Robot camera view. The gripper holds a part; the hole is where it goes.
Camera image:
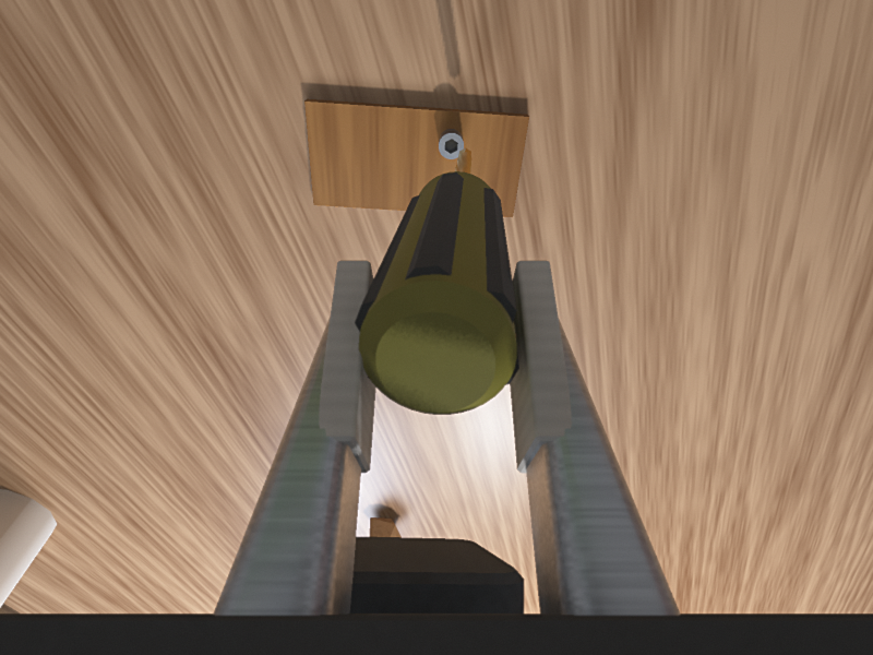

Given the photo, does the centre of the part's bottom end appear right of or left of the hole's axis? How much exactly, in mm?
5.7 mm right

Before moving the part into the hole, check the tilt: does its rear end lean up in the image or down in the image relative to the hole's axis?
Up

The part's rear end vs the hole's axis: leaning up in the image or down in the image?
Up

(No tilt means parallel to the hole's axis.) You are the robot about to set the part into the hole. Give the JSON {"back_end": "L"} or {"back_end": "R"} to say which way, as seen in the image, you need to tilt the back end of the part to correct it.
{"back_end": "R"}

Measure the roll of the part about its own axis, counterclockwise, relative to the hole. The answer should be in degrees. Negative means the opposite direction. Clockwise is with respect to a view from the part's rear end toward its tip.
3.6

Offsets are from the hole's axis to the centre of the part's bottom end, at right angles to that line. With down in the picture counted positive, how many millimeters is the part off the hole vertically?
1.4 mm

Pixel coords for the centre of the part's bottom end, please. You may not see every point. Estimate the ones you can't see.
(465, 154)

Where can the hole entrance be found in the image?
(451, 146)

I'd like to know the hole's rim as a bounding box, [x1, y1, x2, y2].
[444, 139, 458, 153]

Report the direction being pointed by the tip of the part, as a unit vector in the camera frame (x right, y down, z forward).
[0.08, -0.49, 0.87]
